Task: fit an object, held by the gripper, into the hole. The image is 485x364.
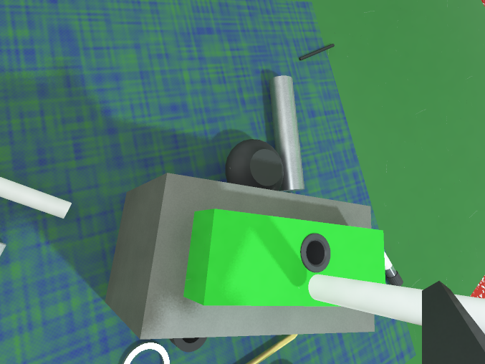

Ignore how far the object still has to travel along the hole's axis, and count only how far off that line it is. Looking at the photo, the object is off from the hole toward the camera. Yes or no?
Yes
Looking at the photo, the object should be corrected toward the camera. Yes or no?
No
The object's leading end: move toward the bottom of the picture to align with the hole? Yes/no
no
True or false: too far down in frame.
True
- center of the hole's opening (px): [316, 252]
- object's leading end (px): [317, 287]
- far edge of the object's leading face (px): [327, 288]
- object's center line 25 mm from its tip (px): [354, 294]
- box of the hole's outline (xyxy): [307, 240, 325, 264]
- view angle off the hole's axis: 38 degrees
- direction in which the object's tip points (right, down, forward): [-0.49, 0.28, 0.83]
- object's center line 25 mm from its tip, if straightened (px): [354, 294]
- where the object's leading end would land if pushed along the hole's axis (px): [306, 285]
